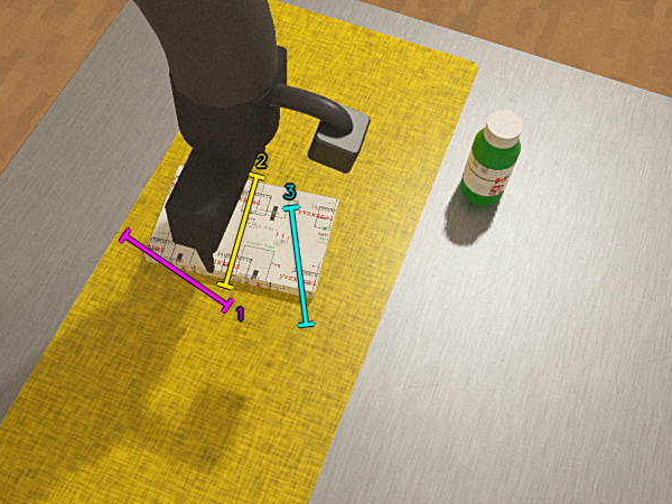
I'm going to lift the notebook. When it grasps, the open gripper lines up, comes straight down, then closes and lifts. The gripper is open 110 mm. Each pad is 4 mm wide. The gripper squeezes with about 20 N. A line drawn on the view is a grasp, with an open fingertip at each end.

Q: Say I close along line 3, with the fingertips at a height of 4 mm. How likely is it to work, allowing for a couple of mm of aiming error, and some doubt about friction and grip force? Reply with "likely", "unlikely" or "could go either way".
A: unlikely
